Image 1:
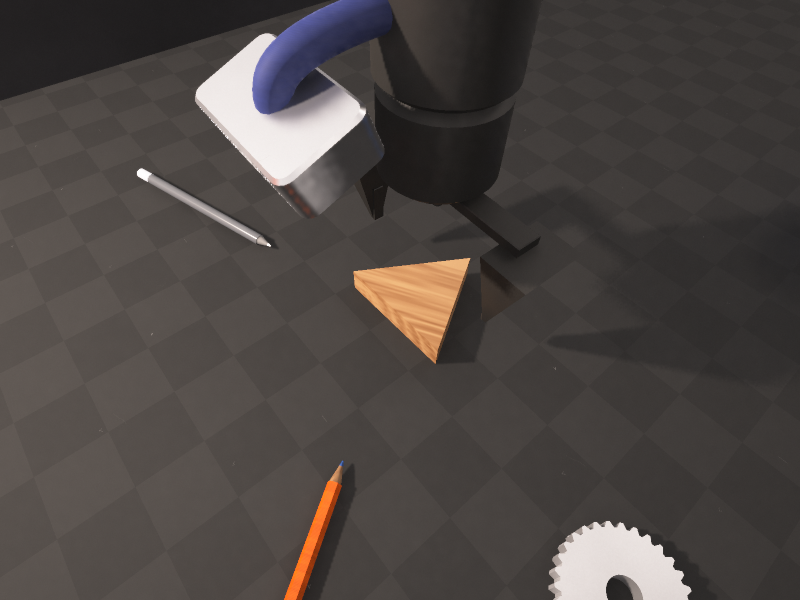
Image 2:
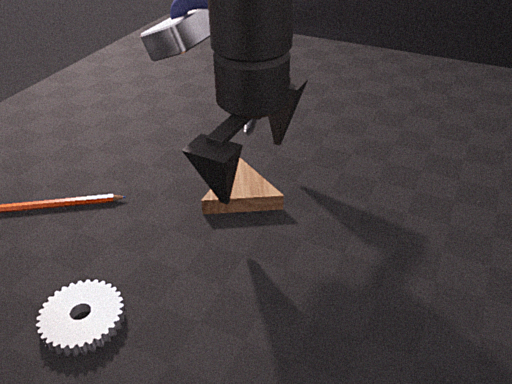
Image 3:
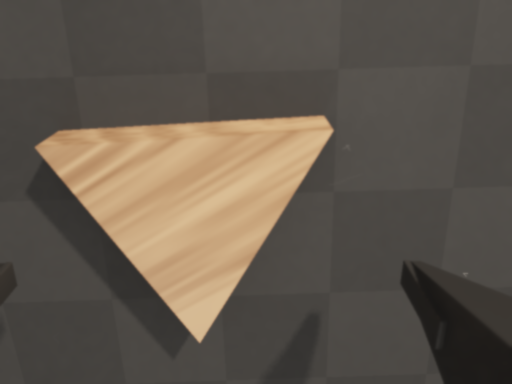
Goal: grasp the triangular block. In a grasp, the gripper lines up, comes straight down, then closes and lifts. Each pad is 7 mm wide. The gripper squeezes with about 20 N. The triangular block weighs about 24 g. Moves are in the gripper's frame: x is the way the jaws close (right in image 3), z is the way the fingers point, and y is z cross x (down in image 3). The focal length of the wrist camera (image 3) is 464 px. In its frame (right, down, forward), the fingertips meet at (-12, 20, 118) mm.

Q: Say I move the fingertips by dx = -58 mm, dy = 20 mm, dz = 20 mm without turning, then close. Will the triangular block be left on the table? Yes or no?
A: Yes

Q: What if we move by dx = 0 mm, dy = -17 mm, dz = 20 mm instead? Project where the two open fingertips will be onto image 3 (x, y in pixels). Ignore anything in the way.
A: (37, 180) and (386, 179)

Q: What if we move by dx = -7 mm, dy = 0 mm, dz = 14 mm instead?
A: (11, 247) and (360, 245)
